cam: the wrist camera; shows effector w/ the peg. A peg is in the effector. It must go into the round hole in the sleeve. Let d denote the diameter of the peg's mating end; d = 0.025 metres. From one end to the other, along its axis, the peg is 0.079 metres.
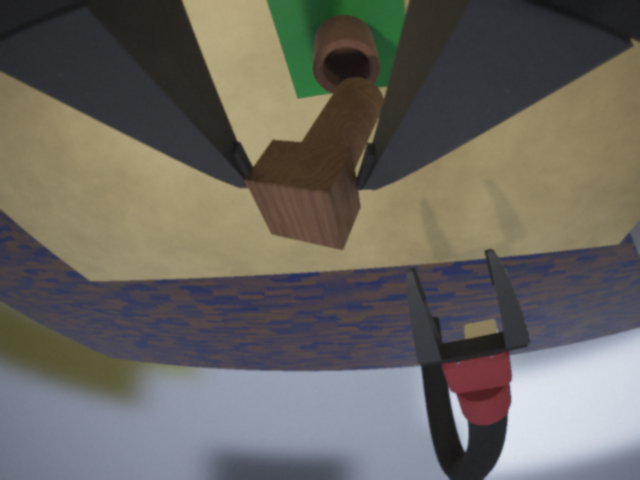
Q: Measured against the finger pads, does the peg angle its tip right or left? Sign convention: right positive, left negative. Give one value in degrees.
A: 20
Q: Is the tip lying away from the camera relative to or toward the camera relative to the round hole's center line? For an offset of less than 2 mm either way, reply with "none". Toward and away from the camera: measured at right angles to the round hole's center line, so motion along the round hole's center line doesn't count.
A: Toward
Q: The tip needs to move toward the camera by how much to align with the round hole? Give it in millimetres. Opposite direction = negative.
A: -3.0
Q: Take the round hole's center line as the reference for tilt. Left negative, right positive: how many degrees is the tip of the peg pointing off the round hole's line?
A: 20°
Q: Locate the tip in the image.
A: [359, 98]
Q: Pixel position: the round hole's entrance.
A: [346, 69]
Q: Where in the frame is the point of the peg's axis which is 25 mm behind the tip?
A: [343, 127]
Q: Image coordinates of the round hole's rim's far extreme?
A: [348, 88]
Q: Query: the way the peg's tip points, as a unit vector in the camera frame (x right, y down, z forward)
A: [0.36, -0.79, 0.49]
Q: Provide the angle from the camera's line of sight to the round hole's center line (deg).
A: 29
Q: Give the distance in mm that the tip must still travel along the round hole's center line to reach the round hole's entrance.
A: 36.9 mm
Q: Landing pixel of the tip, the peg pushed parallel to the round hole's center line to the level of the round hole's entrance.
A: [355, 64]
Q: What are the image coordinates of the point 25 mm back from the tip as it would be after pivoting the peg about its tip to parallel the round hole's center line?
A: [363, 129]
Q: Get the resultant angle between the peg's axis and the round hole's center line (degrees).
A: 20
